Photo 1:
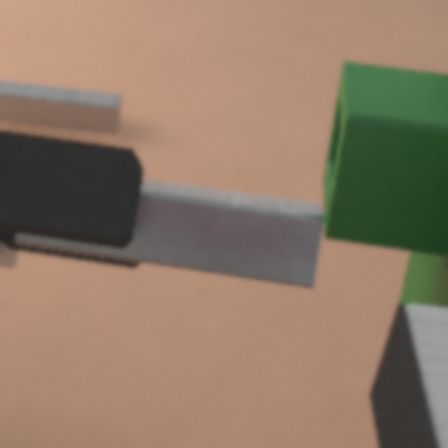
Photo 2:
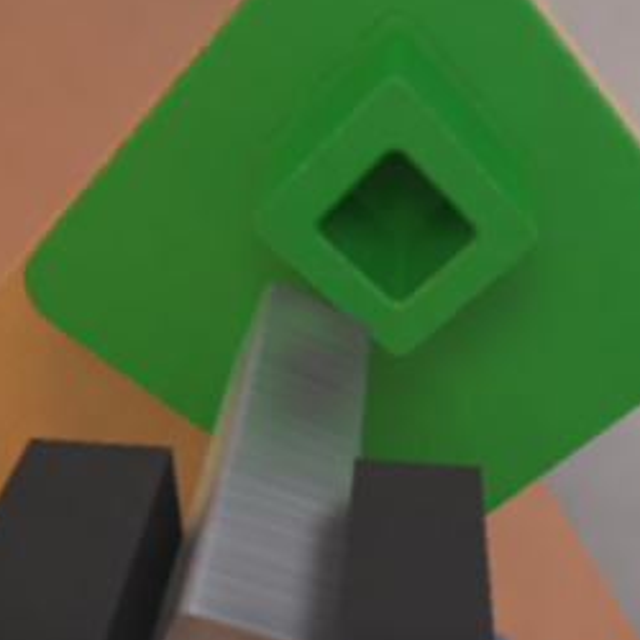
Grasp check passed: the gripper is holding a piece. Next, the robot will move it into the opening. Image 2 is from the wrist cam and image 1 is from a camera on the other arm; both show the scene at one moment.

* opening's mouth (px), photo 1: x=333, y=147
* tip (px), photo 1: x=316, y=244
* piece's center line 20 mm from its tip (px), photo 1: x=223, y=231
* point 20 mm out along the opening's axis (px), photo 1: x=236, y=134
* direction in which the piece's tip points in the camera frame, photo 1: [0.99, 0.13, -0.10]
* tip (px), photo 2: x=302, y=346
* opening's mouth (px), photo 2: x=397, y=233
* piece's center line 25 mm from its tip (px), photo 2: x=283, y=447
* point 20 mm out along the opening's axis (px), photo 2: x=393, y=303
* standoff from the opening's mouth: 0.2 mm
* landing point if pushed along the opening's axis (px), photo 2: x=302, y=345
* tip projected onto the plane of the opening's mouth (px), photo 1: x=317, y=245
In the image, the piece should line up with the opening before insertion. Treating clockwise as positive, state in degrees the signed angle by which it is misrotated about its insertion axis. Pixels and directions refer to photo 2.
-18.8°
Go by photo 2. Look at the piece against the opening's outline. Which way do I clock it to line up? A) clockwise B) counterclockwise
A
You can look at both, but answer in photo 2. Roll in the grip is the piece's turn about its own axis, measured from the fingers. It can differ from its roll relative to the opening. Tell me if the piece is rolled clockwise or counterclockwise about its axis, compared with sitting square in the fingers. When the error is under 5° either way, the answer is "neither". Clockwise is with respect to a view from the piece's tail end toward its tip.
clockwise
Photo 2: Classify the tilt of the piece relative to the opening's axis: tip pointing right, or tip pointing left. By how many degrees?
0.1° left
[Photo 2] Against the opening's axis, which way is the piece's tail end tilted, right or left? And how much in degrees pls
0.1° right
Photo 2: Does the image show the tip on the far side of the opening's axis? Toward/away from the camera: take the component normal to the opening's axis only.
yes
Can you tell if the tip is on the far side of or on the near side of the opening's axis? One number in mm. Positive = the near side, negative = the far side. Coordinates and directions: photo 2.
-19.6
